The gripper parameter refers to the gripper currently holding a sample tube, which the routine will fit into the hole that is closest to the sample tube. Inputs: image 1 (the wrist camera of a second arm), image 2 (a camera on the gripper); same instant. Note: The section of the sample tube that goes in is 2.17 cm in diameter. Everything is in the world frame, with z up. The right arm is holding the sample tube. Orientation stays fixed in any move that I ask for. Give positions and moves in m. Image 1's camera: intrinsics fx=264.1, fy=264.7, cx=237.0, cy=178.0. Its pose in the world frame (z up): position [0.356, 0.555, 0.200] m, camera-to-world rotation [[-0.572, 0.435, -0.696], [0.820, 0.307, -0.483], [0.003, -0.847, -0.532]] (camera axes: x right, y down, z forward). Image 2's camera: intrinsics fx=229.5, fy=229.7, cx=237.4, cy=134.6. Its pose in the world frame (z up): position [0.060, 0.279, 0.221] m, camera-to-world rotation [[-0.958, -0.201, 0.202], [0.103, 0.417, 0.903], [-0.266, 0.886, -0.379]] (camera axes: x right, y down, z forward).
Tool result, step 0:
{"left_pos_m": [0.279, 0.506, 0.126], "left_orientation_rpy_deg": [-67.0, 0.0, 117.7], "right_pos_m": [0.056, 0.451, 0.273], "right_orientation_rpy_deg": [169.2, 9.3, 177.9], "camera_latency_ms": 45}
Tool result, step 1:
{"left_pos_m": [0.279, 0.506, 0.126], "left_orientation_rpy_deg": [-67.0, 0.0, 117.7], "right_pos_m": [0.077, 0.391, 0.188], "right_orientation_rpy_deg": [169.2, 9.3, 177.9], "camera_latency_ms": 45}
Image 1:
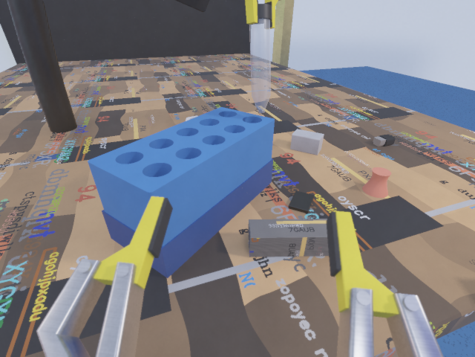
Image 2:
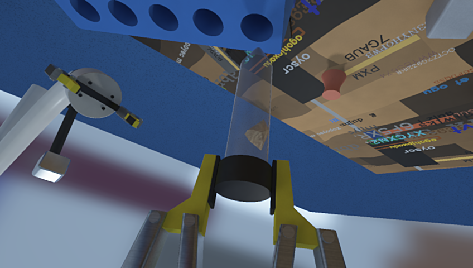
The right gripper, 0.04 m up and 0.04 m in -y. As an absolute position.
[0.077, 0.351, 0.228]

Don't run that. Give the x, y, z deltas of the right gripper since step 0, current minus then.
[0.021, -0.060, -0.085]

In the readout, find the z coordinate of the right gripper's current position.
0.188 m

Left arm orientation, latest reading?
[-67.0, 0.0, 117.7]
